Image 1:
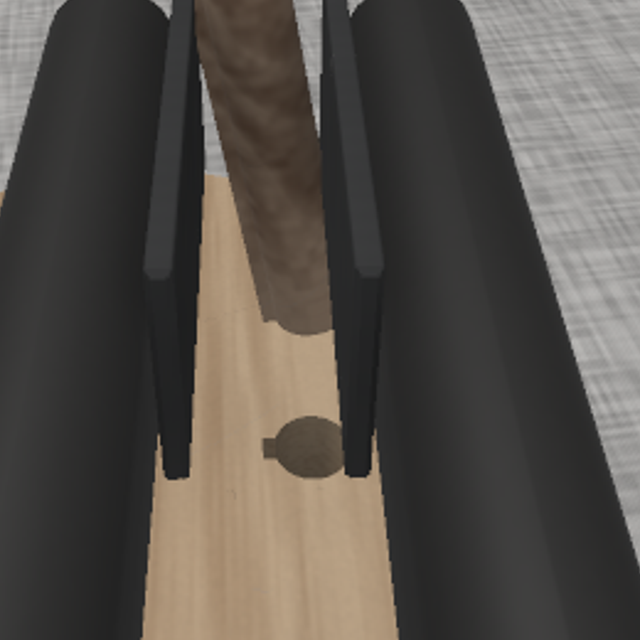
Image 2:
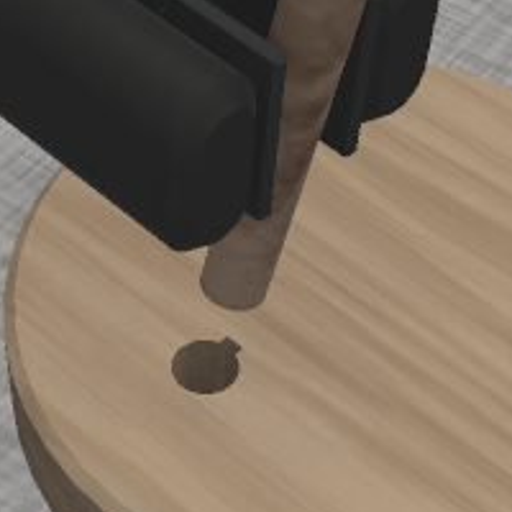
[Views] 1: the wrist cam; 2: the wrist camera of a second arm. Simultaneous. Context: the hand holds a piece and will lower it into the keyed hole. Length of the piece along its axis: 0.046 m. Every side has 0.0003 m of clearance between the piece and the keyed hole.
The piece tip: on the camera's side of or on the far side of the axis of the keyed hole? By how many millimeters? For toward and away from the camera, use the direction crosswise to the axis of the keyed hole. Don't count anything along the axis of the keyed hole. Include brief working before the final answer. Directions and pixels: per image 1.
Image 1: tip at x=311, y=309, keyed hole at x=312, y=446
Image 2: tip at x=233, y=285, keyed hole at x=205, y=366
Let g be the gap along the axis, d the offset away from image 1's camera, and s the offset to the right in image 1
s ≈ -0.3 mm
In image 1 it looks 12.6 mm out along the axis: 0.61 g + 0.79 d = 12.6
In image 2 it looks 8.6 mm out along the axis: 0.61 g - 0.57 d - 0.55 s = 8.6
Solving: g = 16.7 mm, d = 3.1 mm
Final answer: Far side, 3.1 mm
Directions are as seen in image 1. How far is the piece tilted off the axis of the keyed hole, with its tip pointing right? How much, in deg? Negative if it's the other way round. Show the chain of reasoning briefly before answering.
Tip at x=311, y=309
30 mm back along its center line: x=255, y=35
If it were straight, that would be at x=316, y=42
The difference has a component of 62.5 px left
At about 12.4 px/mm, that's 62.5 / 12.4 = 5.0 mm
Its tail end leans asin(5.0 / 30) = 10° that way, so its tip points right
Final answer: 10
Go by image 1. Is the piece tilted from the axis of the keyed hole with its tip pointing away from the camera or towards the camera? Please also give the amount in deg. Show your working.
If it were straight, the piece would be seen about 44° from end-on
It's seen about 48° from end-on
Its tail end leans 48 - 44 = 4° away from the camera, so its tip points towards the camera
Final answer: Towards, 4 degrees
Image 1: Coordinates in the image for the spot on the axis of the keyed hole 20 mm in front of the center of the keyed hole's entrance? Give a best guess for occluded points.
x=315, y=307
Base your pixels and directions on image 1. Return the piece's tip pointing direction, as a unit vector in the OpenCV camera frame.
[0.18, 0.83, 0.52]
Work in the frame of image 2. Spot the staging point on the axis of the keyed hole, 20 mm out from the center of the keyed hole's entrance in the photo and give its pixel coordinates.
x=212, y=248
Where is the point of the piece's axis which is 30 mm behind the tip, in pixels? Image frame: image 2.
x=307, y=48
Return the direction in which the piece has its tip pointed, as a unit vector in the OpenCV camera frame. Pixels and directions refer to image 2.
[-0.15, 0.59, 0.79]
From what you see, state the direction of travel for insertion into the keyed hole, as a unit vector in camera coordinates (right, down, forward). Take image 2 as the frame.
[0.02, 0.54, 0.84]
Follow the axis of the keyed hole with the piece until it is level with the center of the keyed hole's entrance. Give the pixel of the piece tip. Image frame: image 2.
x=225, y=381
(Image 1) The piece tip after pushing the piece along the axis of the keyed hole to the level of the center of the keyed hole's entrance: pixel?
x=309, y=422
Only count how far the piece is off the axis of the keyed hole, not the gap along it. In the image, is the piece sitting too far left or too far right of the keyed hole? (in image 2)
Right
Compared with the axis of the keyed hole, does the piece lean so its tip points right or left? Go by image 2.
Left
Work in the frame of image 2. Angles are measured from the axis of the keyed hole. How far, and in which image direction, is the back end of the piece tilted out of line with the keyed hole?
9° to the right
